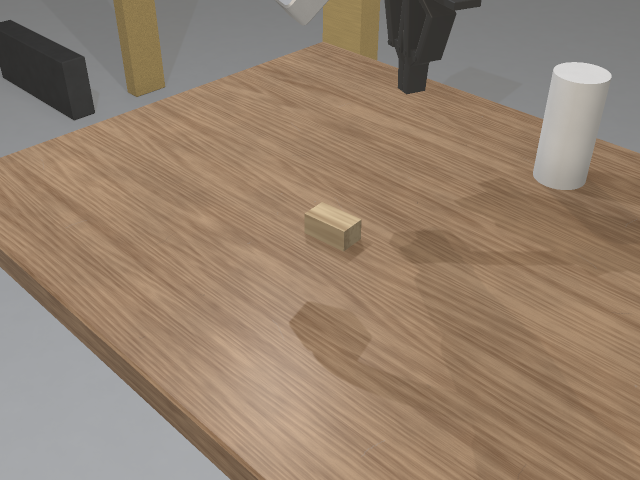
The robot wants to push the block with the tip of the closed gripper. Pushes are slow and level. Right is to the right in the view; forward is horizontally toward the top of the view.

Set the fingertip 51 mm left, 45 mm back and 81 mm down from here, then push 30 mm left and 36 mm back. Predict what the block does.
It slides, and turns counterclockwise by about 65° (seen from above).
